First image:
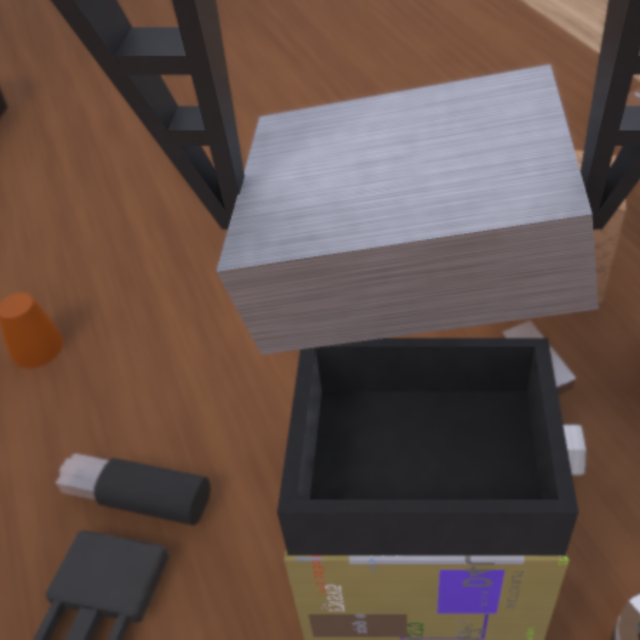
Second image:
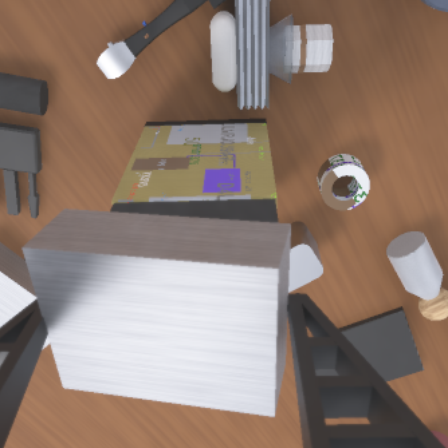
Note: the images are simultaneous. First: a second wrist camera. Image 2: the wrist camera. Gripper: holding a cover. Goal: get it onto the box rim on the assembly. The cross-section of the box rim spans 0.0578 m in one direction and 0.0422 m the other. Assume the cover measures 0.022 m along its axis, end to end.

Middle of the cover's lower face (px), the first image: (423, 245)
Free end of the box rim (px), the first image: (426, 416)
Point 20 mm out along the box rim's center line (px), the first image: (427, 357)
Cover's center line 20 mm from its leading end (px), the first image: (402, 167)
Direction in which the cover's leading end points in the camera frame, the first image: [0.20, 0.74, 0.64]
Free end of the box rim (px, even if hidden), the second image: (195, 278)
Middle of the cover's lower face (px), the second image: (180, 289)
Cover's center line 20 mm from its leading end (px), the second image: (158, 331)
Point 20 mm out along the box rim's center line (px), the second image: (191, 311)
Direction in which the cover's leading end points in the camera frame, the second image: [0.22, -0.58, 0.78]
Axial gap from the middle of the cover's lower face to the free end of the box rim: 33.4 mm
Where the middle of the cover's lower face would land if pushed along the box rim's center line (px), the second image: (189, 234)
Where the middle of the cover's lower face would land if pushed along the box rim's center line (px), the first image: (422, 350)

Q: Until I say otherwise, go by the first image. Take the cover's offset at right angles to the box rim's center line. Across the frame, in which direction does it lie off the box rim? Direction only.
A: left

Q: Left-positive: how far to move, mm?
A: -1.2 mm

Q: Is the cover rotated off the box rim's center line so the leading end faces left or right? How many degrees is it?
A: Right, 11.8°

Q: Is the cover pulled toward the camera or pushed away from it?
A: pushed

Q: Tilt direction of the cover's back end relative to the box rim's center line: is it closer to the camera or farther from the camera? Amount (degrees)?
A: Farther, 0.2°
